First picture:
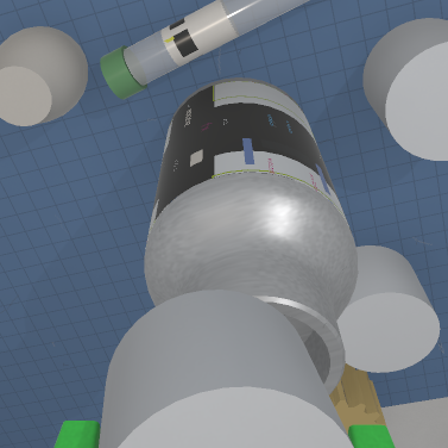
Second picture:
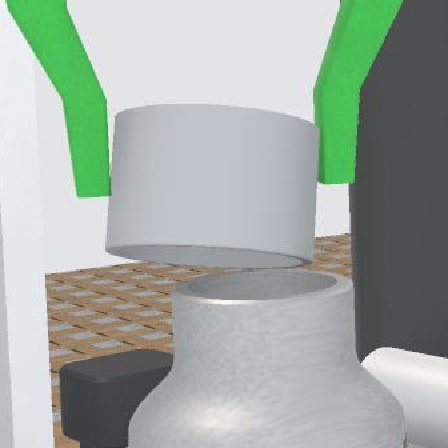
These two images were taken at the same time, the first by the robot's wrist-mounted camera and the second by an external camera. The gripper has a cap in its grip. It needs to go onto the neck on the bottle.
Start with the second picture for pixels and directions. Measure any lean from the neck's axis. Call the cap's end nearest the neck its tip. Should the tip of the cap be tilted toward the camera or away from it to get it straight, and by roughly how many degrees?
Away from the camera, 15°

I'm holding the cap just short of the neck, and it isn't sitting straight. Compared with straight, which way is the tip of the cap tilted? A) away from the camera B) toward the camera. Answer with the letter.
B

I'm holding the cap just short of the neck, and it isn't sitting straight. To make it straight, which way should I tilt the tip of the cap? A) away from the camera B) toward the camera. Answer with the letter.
A

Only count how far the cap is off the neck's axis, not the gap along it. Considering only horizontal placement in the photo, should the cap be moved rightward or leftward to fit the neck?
It should be moved rightward.

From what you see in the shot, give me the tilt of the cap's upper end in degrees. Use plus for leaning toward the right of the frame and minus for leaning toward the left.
6°

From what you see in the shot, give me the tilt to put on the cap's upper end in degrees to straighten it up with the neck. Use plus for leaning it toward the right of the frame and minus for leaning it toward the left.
-6°
